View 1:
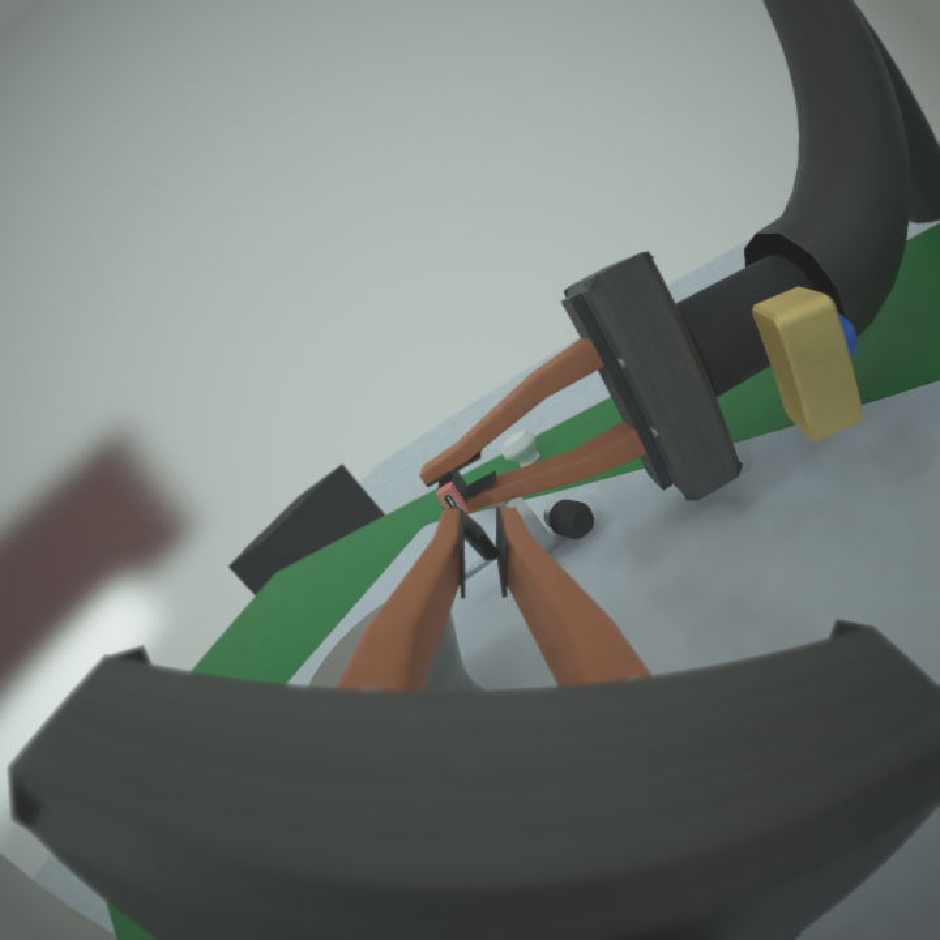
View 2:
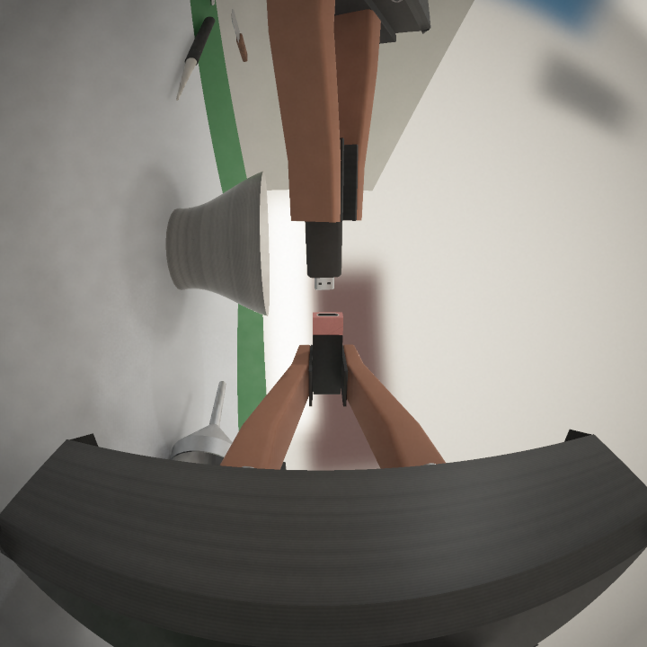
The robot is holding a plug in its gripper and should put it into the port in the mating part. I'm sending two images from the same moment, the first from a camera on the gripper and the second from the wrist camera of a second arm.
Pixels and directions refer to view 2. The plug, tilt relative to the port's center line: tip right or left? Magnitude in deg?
right, 1°
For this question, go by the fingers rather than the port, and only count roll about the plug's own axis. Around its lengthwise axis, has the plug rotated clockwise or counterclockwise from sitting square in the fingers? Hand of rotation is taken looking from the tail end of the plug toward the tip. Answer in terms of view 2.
counterclockwise
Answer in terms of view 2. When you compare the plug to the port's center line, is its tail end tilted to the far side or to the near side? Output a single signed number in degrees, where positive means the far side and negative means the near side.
-18
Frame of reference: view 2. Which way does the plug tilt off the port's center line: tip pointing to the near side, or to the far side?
far side
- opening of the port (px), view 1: (451, 503)
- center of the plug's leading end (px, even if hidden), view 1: (454, 516)
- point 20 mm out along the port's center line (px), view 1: (450, 521)
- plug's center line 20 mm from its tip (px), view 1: (468, 529)
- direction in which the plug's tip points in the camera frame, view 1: [-0.29, -0.14, 0.95]
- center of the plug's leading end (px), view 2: (324, 288)
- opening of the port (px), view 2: (327, 314)
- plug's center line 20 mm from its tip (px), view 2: (323, 246)
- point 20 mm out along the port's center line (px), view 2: (328, 270)
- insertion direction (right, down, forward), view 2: [-0.01, 0.93, 0.36]
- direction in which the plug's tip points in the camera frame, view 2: [0.01, 0.78, 0.62]
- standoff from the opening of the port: 12.1 mm
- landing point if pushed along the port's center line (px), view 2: (324, 315)
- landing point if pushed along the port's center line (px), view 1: (455, 506)
